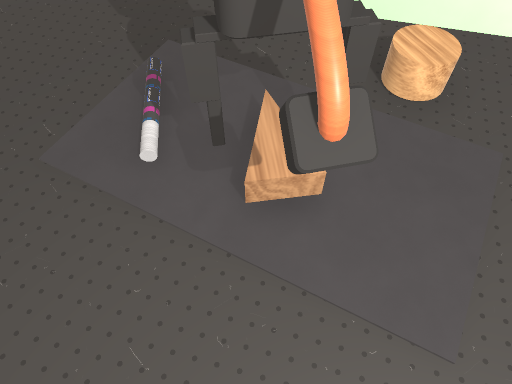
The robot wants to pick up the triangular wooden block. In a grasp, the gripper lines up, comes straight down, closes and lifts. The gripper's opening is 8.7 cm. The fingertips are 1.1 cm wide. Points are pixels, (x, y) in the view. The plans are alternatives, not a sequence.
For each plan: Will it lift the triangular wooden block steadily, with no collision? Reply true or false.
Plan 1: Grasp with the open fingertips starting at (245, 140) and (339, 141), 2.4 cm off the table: true
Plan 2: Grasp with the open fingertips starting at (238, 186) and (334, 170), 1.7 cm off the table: true
